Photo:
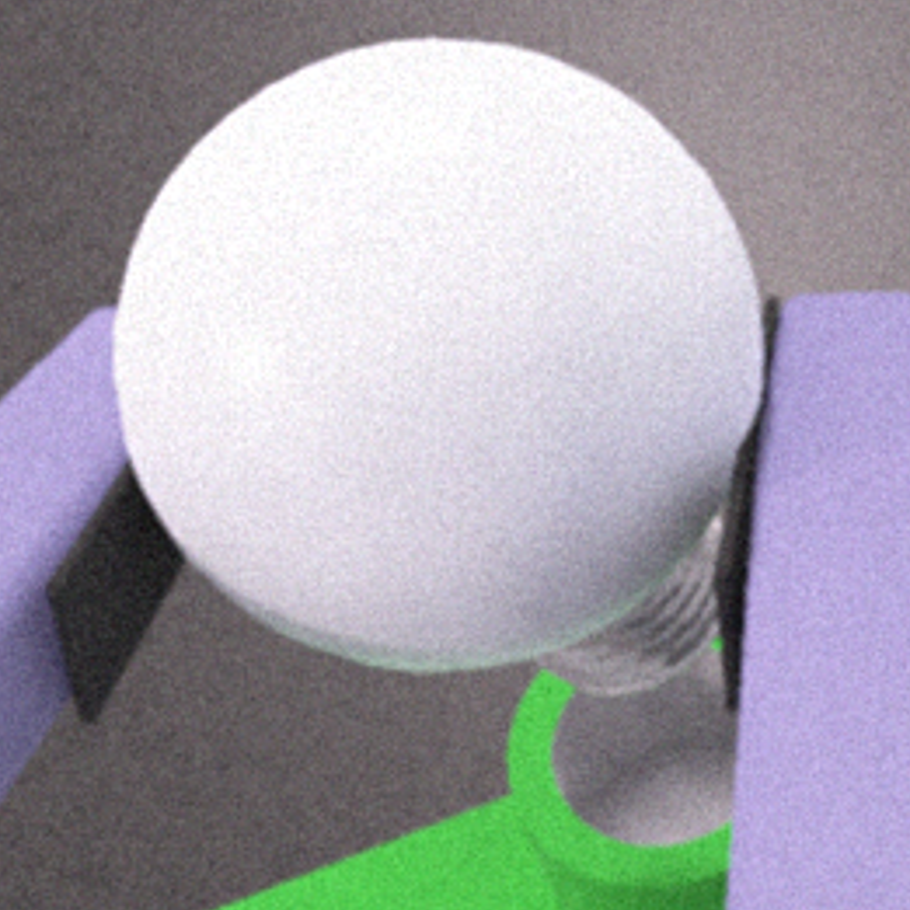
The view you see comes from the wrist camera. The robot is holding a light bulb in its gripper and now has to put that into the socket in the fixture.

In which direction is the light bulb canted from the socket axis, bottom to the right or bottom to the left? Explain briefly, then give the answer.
Bottom at (630, 592)
50 mm back along its center line: (378, 262)
If it were straight, that would be at (505, 138)
The difference has a component of 154.0 px to the left
At about 18.15 px/mm, that's 154.0 / 18.15 = 8.5 mm
Its top leans asin(8.5 / 50) = 10° that way, so its bottom points to the right
So: right
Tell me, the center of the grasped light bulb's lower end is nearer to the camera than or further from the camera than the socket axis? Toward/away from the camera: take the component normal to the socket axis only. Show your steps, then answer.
Bottom at (630, 592), socket at (664, 741)
Gap along the axis ≈ 20.5 mm
Pushed straight in, it lands at (666, 722)
Its miss has a component of 16.8 px further from the camera
Scale that way ≈ 10.83 px/mm
Offset = 16.8 / 10.83 = 1.6 mm
So: further
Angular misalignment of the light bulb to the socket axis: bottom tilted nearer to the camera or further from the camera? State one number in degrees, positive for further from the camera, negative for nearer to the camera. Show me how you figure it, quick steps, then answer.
If it were straight, the light bulb would be seen about 33° from end-on
It's seen about 27° from end-on
Its top leans 33 - 27 = 6° nearer to the camera, so its bottom points further from the camera
So: 6
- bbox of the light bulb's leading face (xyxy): [531, 498, 731, 691]
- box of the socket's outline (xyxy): [551, 642, 776, 846]
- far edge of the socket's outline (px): (638, 647)
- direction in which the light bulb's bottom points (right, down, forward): [0.14, 0.48, 0.87]
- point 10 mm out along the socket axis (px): (647, 680)
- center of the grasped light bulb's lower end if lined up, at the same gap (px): (627, 611)
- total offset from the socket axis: 1.6 mm
